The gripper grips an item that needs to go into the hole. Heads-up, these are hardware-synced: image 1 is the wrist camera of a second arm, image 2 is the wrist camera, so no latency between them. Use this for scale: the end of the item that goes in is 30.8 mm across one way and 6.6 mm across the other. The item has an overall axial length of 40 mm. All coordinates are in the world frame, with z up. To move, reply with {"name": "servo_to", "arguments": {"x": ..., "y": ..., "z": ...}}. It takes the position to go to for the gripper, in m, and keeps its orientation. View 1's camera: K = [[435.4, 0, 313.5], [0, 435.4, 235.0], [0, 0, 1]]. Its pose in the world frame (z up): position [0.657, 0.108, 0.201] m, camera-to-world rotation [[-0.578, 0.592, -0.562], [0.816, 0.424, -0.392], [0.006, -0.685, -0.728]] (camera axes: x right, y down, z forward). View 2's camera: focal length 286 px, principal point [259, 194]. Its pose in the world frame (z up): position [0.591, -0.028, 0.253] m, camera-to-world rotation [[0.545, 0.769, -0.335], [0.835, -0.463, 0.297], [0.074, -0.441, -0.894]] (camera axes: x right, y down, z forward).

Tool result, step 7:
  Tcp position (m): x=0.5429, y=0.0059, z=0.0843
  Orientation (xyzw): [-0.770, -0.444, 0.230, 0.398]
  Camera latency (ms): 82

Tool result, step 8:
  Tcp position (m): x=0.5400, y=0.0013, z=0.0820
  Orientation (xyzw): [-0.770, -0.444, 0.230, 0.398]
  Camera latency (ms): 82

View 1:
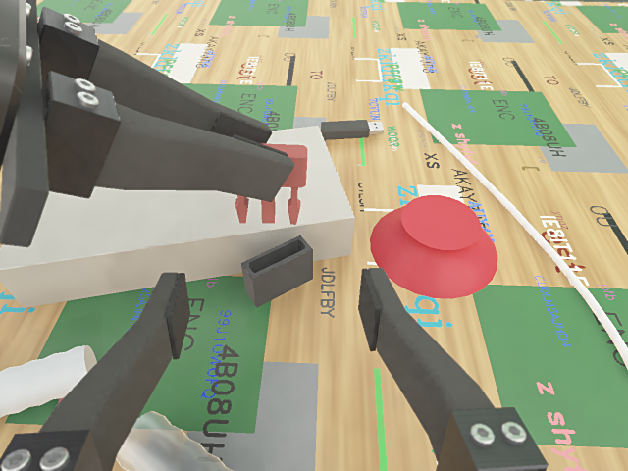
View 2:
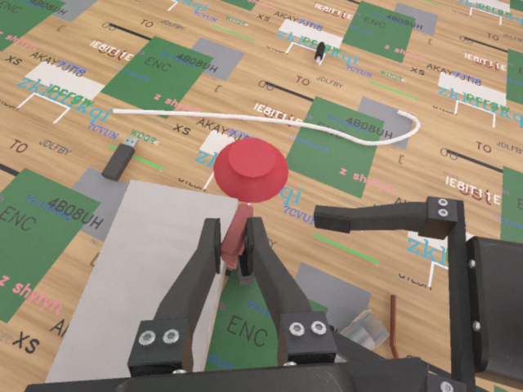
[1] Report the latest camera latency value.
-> 82 ms
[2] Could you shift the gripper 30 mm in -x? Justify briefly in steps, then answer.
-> Now at x=0.5400, y=0.0013, z=0.0820
Move by x=-0.0300, y=0.0000, z=0.0000
x: 0.5400 - 0.0300 = 0.5100
y: 0.0013 + 0.0000 = 0.0013
z: 0.0820 + 0.0000 = 0.0820
Answer: {"name": "servo_to", "arguments": {"x": 0.5100, "y": 0.0013, "z": 0.0820}}
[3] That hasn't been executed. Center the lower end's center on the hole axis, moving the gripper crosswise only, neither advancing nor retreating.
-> {"name": "servo_to", "arguments": {"x": 0.5406, "y": 0.0056, "z": 0.0820}}
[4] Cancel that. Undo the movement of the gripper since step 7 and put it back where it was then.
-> {"name": "servo_to", "arguments": {"x": 0.5429, "y": 0.0059, "z": 0.0843}}
